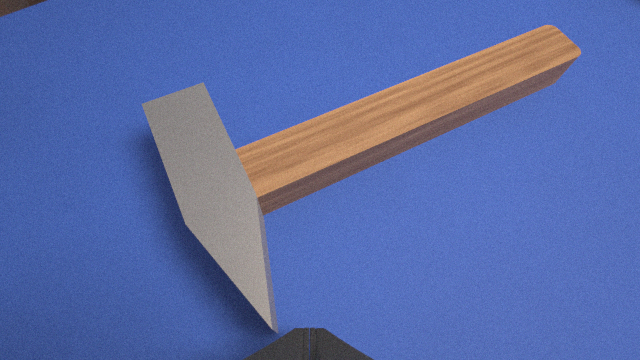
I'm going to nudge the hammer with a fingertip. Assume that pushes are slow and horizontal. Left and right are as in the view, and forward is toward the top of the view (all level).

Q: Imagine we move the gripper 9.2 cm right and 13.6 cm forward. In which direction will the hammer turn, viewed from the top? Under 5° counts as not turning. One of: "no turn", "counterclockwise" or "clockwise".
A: counterclockwise
